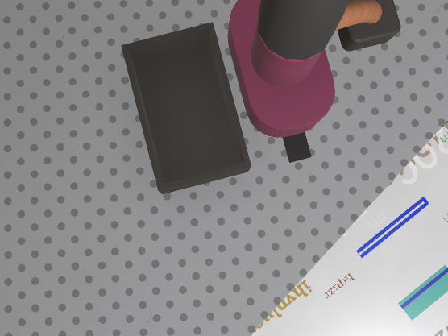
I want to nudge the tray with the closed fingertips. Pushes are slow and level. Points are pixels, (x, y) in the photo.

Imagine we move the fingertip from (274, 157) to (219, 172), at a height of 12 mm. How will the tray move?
It slides, and turns clockwise by about 25° (seen from above).
